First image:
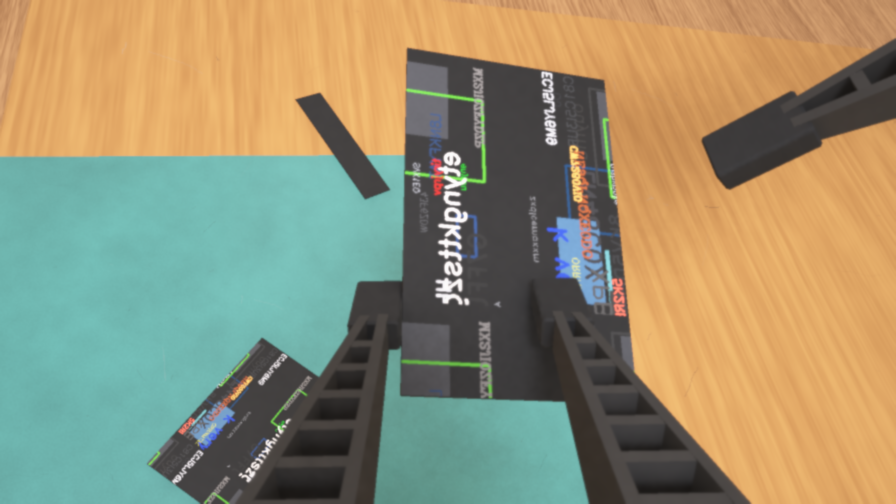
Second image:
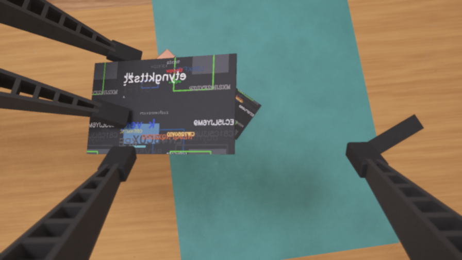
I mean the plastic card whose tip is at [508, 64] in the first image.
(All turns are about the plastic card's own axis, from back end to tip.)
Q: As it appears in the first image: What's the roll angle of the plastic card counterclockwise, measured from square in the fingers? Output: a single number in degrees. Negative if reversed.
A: -15
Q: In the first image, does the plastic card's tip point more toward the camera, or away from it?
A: away
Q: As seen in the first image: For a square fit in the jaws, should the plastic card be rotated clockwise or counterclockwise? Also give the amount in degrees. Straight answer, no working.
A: 15 degrees counterclockwise
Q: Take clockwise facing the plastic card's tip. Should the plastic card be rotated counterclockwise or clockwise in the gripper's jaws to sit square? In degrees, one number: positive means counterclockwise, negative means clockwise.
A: -15
